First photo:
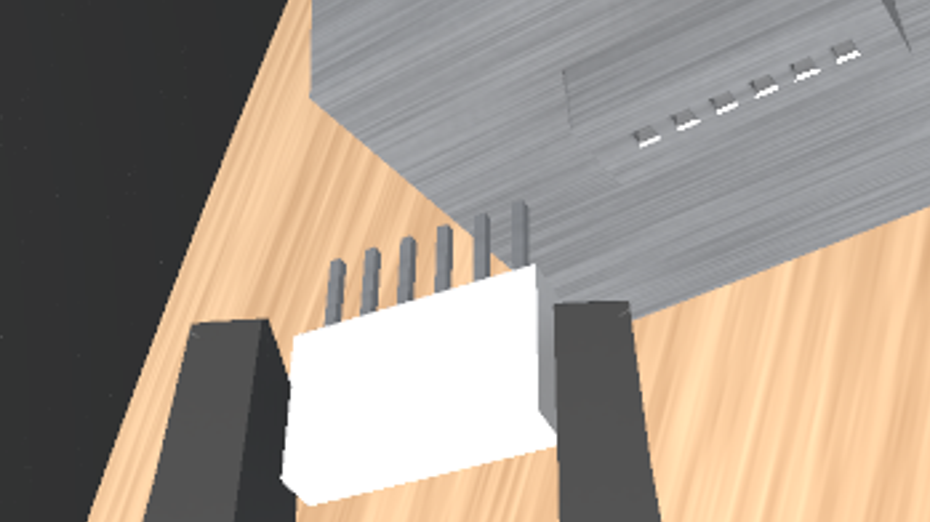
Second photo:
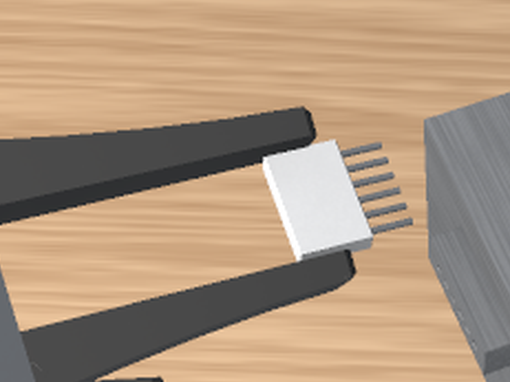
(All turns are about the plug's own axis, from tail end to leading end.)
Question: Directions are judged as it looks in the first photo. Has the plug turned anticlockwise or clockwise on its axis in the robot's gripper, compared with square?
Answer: Anticlockwise
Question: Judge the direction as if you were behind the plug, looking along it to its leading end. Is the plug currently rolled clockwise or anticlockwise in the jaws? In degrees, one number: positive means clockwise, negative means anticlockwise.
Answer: -20
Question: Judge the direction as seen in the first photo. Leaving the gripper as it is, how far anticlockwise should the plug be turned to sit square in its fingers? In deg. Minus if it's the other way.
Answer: -20
